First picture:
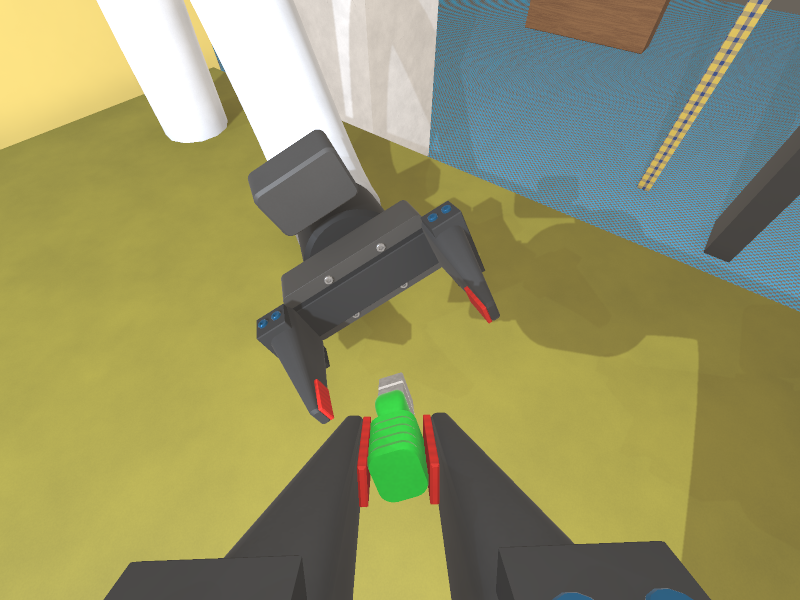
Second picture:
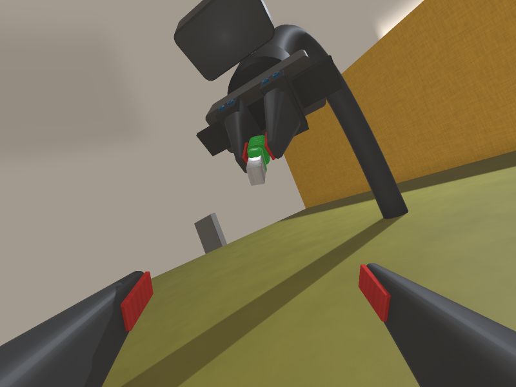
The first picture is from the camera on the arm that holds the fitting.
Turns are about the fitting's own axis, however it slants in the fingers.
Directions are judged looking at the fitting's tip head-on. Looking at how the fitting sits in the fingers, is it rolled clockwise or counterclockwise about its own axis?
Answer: clockwise

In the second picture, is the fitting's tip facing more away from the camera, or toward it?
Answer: toward

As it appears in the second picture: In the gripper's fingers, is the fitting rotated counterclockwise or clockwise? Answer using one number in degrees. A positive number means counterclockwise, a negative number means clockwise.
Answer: -17

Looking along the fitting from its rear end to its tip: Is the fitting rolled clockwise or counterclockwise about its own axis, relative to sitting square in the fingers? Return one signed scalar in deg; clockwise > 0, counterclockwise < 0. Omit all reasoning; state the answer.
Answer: -17

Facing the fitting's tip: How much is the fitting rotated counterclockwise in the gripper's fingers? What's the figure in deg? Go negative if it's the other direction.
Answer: -17
